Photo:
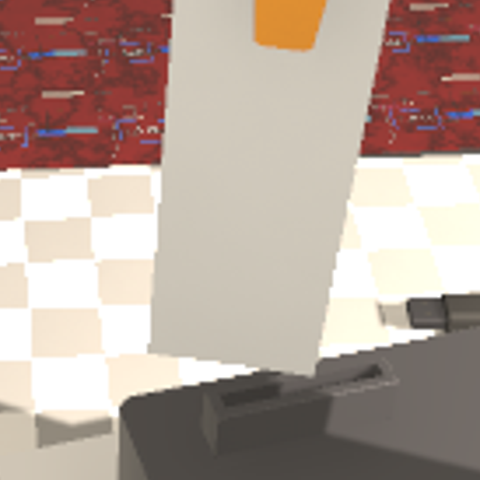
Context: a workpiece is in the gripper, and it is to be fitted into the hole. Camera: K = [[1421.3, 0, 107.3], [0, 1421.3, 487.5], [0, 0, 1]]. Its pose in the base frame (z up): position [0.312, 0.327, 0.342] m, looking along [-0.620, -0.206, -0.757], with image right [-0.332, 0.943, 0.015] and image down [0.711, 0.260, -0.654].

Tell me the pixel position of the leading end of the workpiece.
(230, 361)
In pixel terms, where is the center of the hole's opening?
(302, 385)
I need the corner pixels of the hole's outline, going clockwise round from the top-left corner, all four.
(219, 394), (376, 363), (384, 375), (225, 407)
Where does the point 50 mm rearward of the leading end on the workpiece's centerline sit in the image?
(254, 186)
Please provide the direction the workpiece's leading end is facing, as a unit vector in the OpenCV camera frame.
[-0.03, 0.65, 0.76]
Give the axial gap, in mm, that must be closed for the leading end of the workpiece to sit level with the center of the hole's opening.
12 mm
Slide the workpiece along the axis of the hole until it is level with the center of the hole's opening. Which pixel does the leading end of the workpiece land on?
(226, 398)
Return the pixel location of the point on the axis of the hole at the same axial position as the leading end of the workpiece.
(308, 348)
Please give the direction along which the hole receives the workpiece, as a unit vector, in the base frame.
[0.00, 0.00, -1.00]
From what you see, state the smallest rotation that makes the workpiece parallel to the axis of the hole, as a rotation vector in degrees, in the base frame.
[1, 0, 0]
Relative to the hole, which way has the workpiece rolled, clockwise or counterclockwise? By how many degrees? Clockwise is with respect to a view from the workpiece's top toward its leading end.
clockwise, 26 deg
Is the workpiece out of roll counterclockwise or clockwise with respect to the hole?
clockwise
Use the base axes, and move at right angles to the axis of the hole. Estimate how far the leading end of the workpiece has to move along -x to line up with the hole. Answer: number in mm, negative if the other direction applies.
10
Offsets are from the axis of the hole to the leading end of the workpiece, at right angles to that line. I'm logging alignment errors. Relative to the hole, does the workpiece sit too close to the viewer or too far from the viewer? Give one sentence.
It sits too close to the viewer.
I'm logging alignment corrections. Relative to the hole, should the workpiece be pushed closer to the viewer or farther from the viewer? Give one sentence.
It should be pushed farther from the viewer.
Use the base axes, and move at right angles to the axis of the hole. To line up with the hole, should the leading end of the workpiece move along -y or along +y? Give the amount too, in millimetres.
+y, 16 mm
